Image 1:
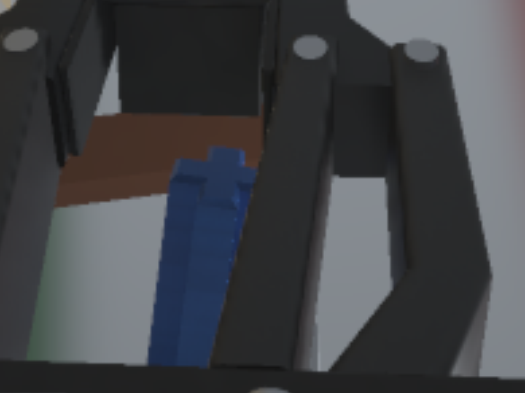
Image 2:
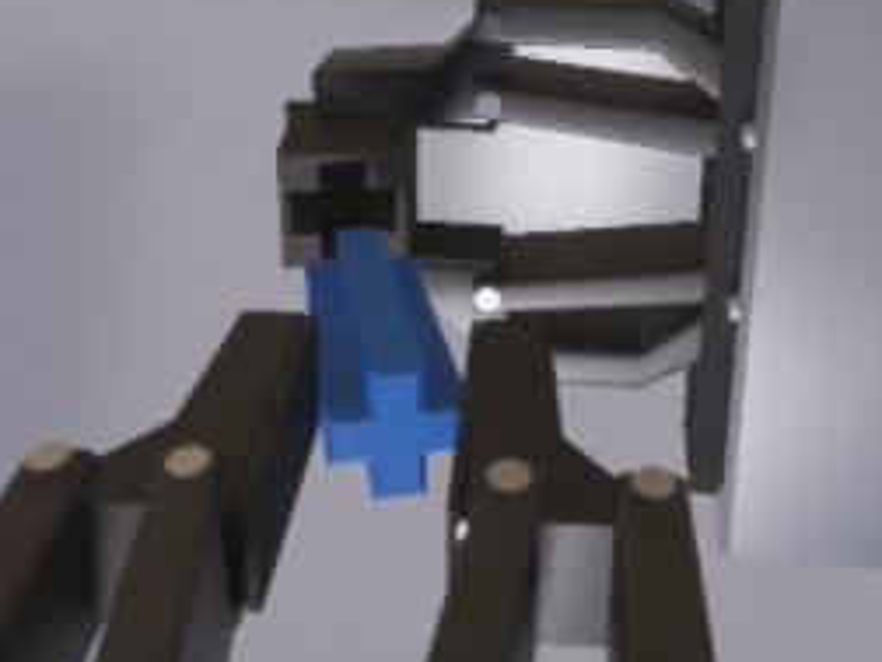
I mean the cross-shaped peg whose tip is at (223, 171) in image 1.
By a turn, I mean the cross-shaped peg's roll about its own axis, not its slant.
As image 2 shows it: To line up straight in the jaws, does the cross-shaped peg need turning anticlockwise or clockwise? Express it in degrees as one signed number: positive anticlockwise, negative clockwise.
-1.5
